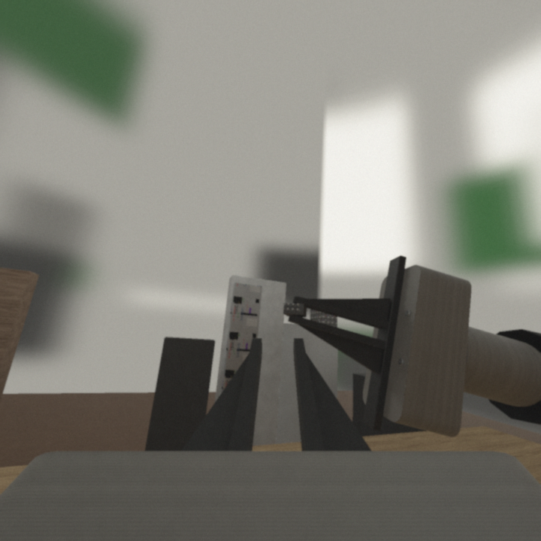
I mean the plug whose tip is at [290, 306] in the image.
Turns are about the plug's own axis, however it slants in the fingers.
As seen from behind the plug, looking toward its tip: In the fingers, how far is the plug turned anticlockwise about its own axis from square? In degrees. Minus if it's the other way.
-9
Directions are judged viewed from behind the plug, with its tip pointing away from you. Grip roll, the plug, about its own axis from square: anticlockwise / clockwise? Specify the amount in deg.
9 degrees clockwise
